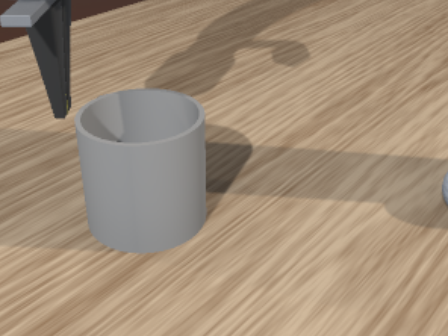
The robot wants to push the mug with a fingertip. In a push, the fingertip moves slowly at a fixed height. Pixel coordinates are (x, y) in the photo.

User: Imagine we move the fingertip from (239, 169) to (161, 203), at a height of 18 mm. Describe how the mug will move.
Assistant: It slides, and turns clockwise by about 40° (seen from above).
